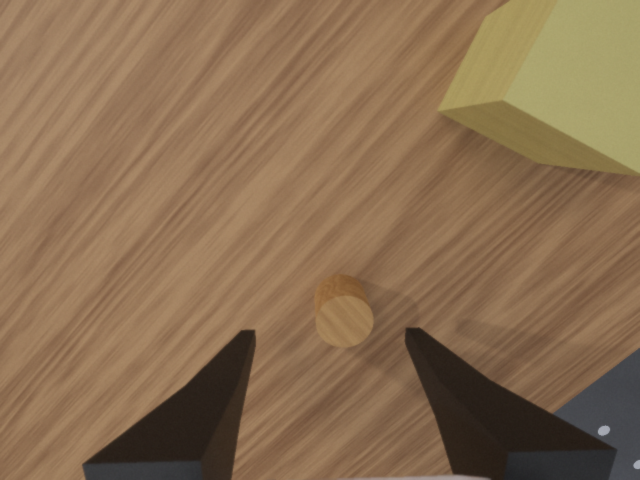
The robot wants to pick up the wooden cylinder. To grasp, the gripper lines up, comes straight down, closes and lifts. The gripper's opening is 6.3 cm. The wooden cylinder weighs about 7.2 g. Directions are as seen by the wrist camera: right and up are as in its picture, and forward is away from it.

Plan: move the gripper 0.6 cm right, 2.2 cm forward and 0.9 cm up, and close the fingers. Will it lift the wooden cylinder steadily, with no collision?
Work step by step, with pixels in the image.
Open fingertips: [277, 305] and [407, 303]
Their height above the table: 0.6 cm
Way in: clear.
The fingers overlap it by 1.8 cm from their tips.
Width at the pads: 2.4 cm
Once gripped, the pads press on it head-on.
Weight: about 7.2 g
Center of mass: [342, 309], 0.1 cm horizontally from the middle of where it's gripped
The pads can hold that.
Answer: Yes.
